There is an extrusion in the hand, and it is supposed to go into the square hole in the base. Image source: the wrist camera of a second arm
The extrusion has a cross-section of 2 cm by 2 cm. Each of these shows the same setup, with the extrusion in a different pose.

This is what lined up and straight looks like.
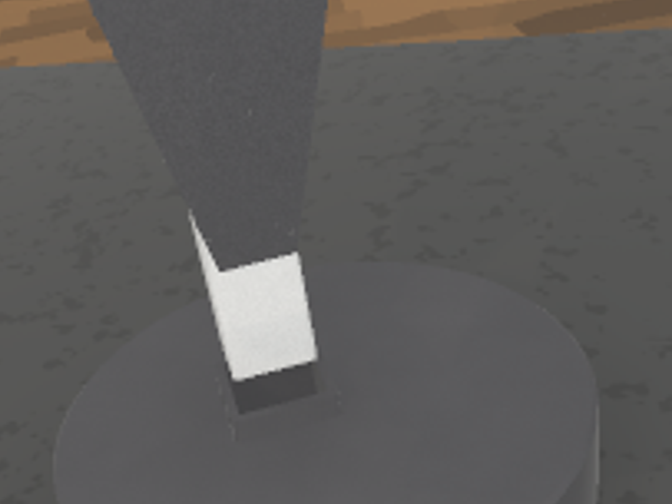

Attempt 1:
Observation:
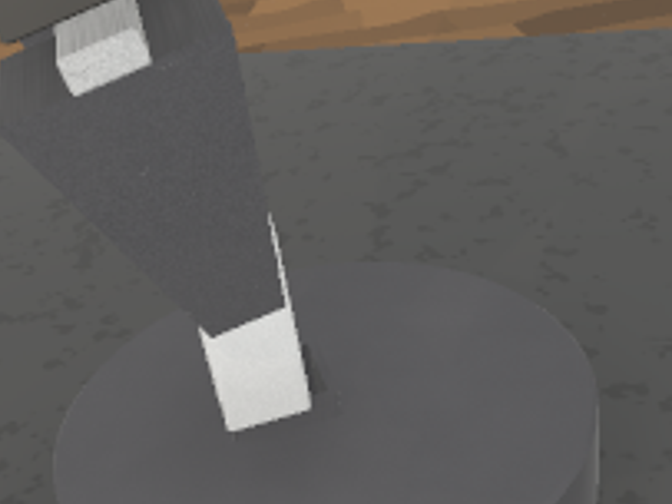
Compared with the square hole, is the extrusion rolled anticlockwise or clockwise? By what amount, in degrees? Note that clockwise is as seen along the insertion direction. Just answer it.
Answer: anticlockwise, 0.4 degrees
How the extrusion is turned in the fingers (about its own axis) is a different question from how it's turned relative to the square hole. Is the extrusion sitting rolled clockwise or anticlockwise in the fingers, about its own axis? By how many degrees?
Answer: anticlockwise, 2.1 degrees
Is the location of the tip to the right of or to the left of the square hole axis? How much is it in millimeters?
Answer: left, 3.7 mm
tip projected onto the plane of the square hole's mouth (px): (262, 397)

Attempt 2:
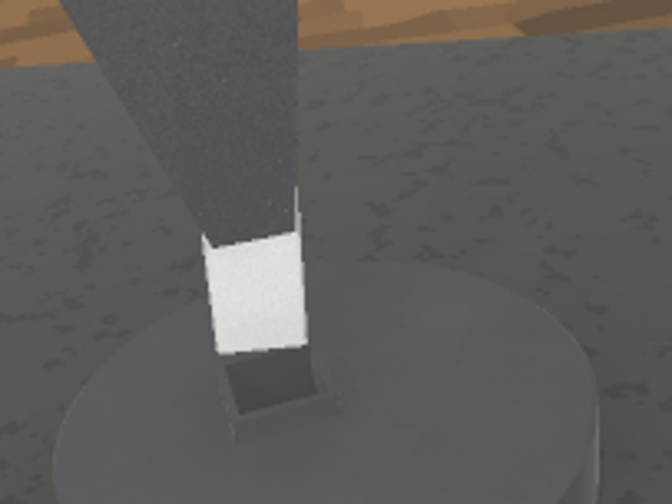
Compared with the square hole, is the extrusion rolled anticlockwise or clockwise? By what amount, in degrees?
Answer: clockwise, 8.2 degrees
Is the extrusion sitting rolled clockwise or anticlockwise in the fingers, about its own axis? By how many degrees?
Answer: anticlockwise, 0.2 degrees
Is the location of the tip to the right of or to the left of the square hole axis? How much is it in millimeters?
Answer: left, 0.6 mm
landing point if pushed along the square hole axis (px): (274, 388)

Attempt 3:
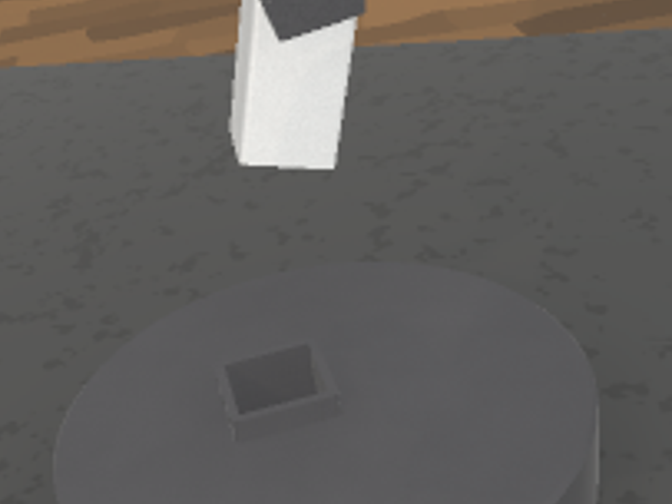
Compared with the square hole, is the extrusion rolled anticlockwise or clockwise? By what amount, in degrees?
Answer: clockwise, 3.9 degrees
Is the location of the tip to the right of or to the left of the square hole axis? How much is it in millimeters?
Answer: right, 11.6 mm
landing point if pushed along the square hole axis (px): (321, 365)

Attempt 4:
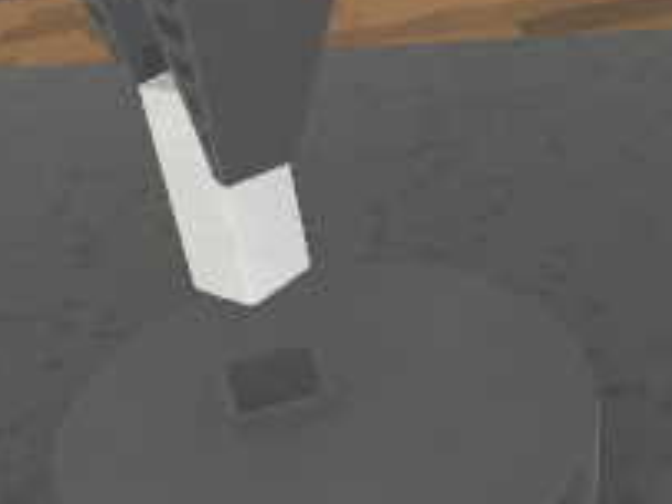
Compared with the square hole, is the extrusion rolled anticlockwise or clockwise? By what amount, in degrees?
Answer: anticlockwise, 35.0 degrees
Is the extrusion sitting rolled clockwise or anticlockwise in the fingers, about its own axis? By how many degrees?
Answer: anticlockwise, 18.0 degrees
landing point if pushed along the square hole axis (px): (272, 367)

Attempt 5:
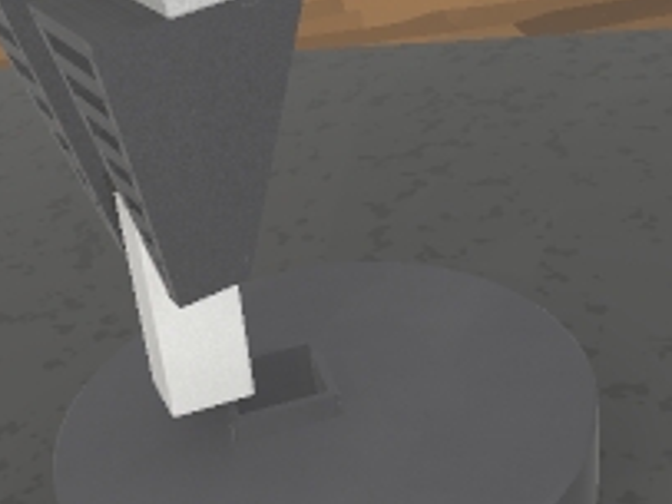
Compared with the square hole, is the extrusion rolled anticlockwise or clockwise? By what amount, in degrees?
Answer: anticlockwise, 8.4 degrees
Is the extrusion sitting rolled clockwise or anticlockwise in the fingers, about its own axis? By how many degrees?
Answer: clockwise, 8.4 degrees
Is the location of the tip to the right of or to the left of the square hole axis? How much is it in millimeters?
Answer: left, 17.0 mm
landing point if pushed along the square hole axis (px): (205, 395)

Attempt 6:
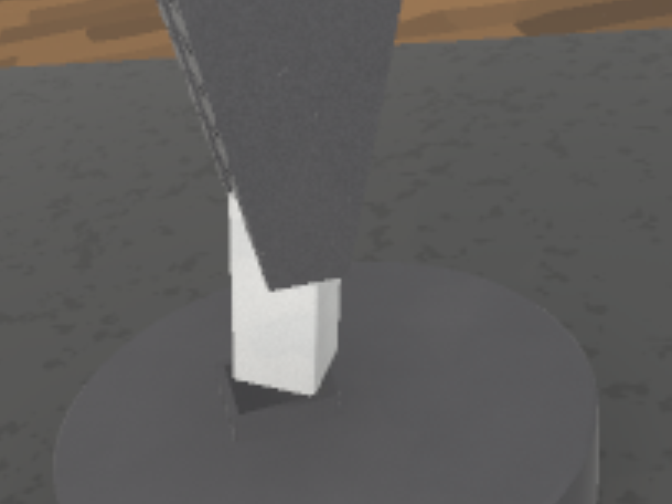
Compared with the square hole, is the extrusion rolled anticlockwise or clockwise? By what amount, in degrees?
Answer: clockwise, 31.0 degrees
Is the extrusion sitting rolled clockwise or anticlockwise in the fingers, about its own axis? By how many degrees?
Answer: clockwise, 29.6 degrees
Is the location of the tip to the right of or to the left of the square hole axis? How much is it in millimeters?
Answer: right, 3.6 mm
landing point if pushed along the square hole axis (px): (289, 375)
